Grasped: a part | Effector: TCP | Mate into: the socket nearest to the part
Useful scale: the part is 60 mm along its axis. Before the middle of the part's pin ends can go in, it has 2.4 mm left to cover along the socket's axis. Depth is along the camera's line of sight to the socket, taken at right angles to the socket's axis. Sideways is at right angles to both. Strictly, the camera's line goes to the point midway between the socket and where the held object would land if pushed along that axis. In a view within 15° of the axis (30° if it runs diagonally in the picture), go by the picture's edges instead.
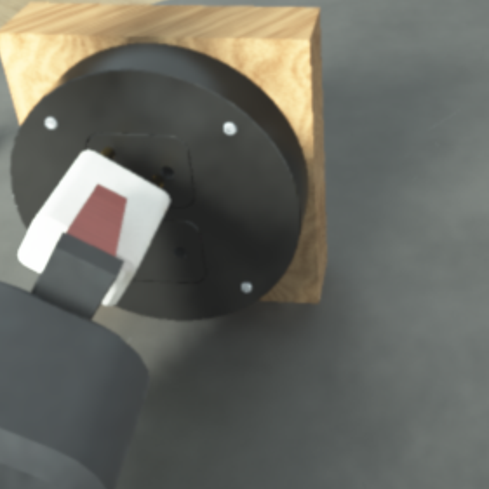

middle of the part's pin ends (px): (134, 165)
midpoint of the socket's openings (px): (141, 171)
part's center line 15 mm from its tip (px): (121, 187)
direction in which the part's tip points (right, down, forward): [0.11, -0.61, 0.79]
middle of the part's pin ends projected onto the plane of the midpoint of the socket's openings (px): (136, 162)

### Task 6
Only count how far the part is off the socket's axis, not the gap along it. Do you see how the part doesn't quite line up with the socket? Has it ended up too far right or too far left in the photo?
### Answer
It's ended up too far left.

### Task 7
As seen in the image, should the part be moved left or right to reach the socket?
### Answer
Right

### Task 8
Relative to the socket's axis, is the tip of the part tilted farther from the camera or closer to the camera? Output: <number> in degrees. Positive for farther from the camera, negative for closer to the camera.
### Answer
0

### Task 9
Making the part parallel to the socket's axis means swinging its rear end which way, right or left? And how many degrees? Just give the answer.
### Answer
0°

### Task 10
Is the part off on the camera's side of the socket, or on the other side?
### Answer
the camera's side

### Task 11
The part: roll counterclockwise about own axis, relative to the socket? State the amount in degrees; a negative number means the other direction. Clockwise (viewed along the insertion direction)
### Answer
-33

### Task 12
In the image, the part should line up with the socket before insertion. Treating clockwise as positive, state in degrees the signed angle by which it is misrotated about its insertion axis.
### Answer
+33°
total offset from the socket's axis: 3.9 mm
